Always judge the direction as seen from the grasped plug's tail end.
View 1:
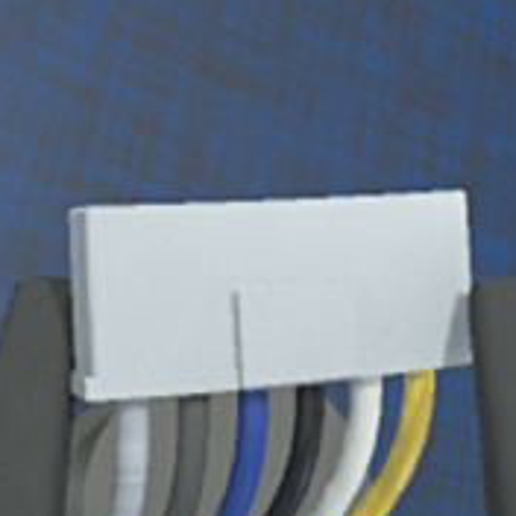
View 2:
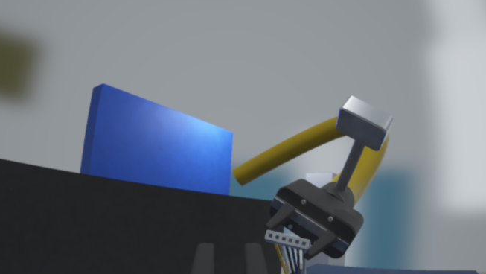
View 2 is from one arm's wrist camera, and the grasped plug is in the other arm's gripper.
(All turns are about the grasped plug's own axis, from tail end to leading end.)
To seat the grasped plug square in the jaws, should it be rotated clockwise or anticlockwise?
anticlockwise

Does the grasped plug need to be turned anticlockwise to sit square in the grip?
yes
